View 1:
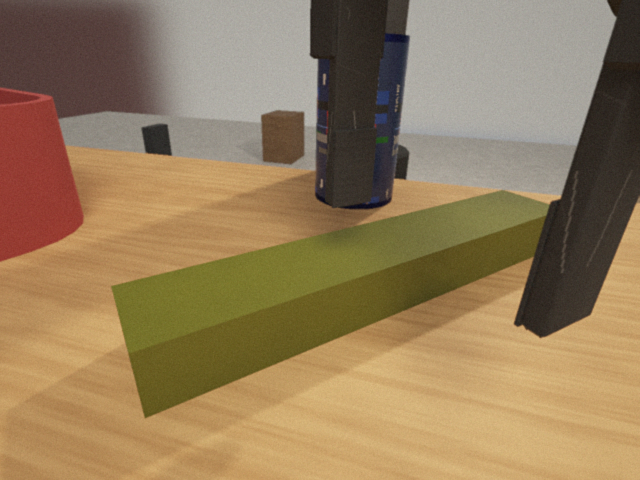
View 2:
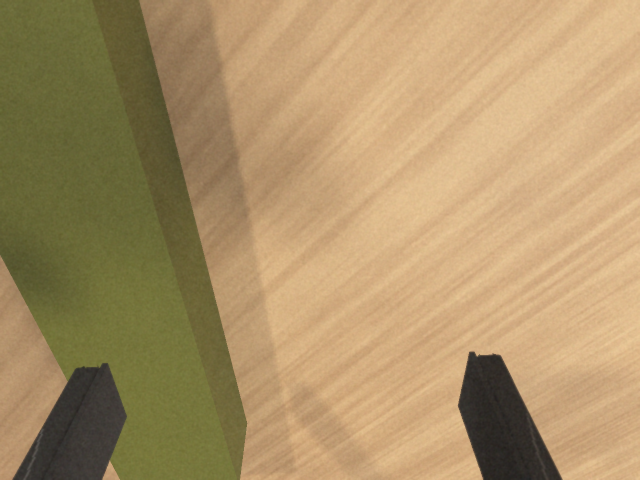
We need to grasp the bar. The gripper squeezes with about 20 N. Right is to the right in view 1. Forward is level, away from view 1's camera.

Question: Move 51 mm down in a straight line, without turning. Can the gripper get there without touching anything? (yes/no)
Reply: no
